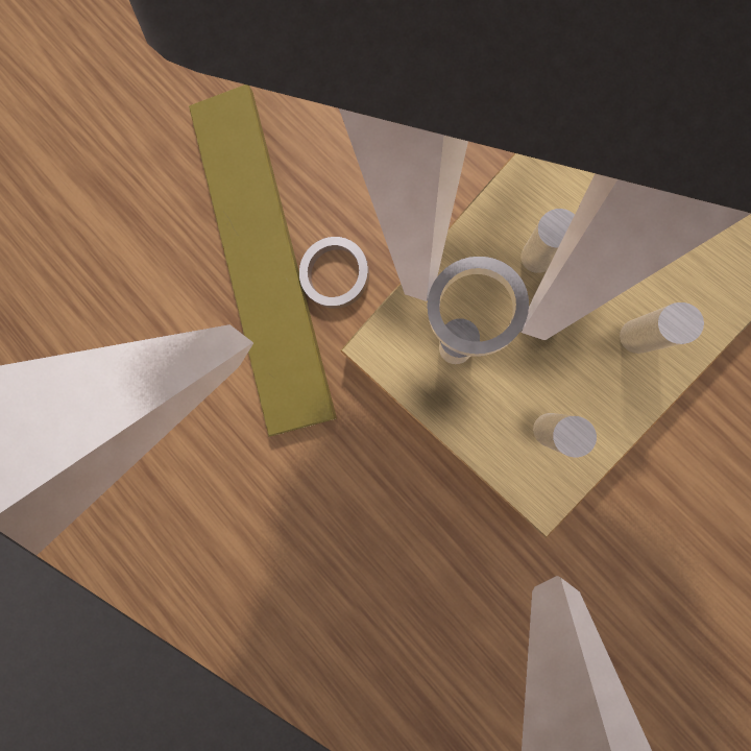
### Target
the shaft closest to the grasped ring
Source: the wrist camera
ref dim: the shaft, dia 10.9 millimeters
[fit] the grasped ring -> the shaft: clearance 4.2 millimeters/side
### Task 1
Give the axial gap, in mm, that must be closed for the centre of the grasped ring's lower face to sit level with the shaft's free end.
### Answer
Hard to tell when looking along the axis: about 1 to 14 mm. A side view would help.
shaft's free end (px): (459, 338)
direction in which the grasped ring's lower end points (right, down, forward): [0.15, 0.09, 0.98]
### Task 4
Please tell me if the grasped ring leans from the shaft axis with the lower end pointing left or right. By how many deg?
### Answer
1 degree right
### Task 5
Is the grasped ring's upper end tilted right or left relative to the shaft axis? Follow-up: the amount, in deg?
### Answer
1 degree left
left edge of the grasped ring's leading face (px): (427, 310)
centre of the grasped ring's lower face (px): (475, 309)
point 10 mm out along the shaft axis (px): (462, 332)
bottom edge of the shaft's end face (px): (460, 357)
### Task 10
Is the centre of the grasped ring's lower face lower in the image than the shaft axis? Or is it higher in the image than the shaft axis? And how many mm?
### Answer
7.2 mm higher
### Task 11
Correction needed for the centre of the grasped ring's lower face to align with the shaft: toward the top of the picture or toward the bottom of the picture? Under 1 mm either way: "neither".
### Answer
down
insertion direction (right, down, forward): [0.14, 0.05, 0.99]
